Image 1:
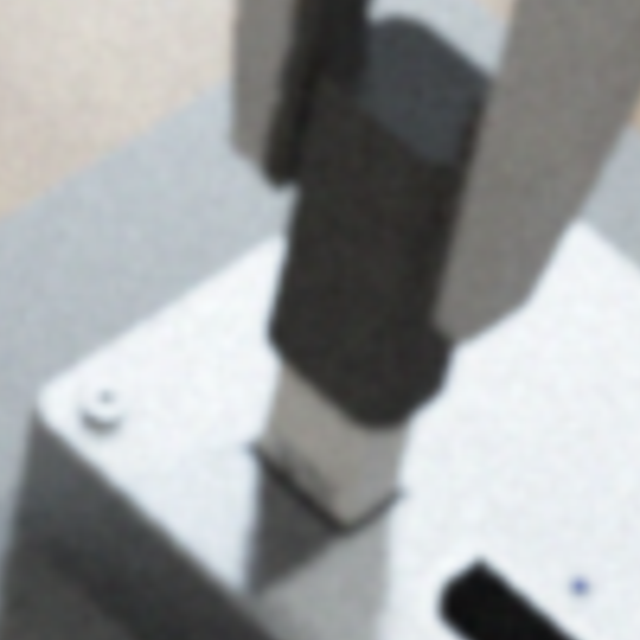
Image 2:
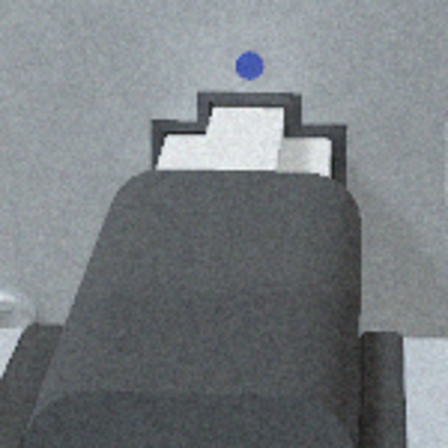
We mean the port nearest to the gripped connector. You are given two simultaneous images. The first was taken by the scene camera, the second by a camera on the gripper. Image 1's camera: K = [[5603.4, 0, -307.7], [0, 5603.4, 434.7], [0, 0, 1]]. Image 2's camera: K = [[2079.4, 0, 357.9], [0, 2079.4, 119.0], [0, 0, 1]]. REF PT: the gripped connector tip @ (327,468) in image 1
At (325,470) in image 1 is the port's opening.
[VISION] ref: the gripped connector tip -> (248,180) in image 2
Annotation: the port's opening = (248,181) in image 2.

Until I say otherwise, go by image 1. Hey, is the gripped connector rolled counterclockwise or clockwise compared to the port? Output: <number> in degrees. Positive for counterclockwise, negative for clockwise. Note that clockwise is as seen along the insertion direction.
0
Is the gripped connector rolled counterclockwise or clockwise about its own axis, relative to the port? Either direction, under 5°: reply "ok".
ok
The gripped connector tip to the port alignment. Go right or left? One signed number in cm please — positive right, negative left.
-0.01
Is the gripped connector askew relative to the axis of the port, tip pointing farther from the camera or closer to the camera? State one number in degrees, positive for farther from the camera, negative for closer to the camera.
0
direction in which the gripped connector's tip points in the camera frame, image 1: [-0.07, 0.63, 0.77]
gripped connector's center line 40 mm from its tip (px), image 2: (205,411)
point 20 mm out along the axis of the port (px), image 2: (230,281)
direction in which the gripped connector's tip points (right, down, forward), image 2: [0.01, -0.28, 0.96]
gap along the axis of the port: 0.02 cm
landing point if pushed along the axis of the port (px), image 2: (248,180)
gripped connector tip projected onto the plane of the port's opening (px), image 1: (326,470)
